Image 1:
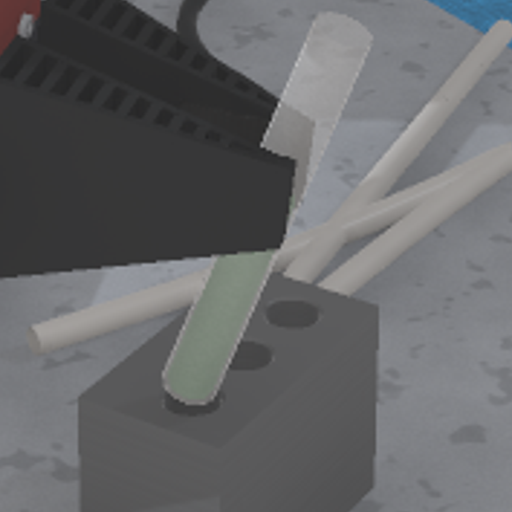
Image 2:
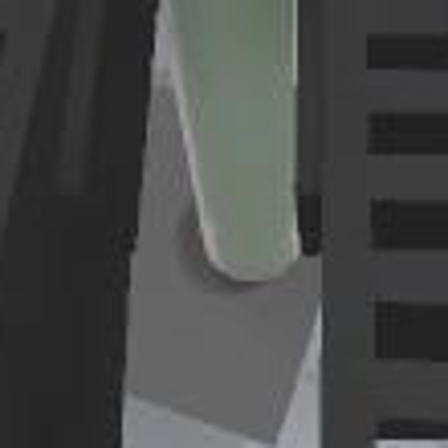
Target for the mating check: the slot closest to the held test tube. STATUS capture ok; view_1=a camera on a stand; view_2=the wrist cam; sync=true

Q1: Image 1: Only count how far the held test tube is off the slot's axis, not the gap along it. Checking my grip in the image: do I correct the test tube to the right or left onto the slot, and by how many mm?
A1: Right, 0.9 mm

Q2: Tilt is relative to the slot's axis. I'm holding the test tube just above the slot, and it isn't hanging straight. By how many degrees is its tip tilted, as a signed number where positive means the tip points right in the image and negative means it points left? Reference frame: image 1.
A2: -19°

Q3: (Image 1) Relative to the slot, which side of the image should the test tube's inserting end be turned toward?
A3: Right

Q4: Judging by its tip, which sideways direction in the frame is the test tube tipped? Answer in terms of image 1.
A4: Left

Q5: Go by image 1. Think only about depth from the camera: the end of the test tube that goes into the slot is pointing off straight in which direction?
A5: Away from the camera

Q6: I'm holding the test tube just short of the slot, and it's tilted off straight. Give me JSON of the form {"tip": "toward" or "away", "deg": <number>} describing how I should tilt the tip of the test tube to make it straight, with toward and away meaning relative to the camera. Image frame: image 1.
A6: {"tip": "toward", "deg": 6}

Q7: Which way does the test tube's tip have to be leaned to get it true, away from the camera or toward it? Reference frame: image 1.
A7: Toward

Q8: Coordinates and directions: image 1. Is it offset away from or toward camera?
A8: Toward
